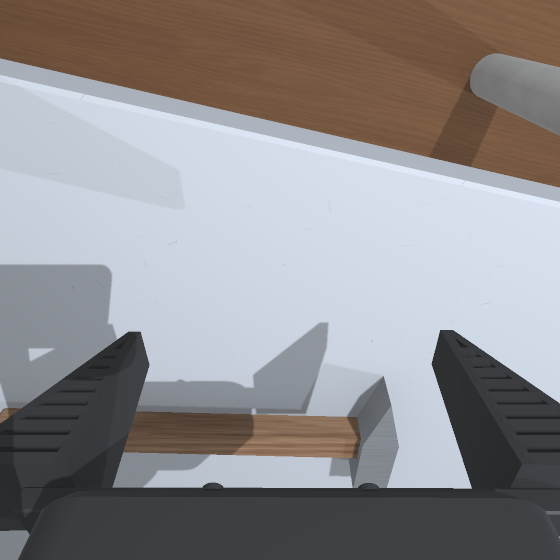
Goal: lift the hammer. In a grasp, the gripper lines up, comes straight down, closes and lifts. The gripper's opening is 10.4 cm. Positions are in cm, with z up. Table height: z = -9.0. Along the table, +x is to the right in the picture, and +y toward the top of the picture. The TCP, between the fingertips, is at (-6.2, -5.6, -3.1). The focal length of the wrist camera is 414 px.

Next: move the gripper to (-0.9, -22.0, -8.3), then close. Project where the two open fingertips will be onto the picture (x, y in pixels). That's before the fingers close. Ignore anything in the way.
(287, 474) and (440, 474)

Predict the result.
It's held firmly, and lifts cleanly.

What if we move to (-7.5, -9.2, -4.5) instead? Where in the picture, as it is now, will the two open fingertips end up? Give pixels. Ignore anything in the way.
(138, 387) and (376, 386)

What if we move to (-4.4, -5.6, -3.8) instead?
(196, 335) and (476, 333)
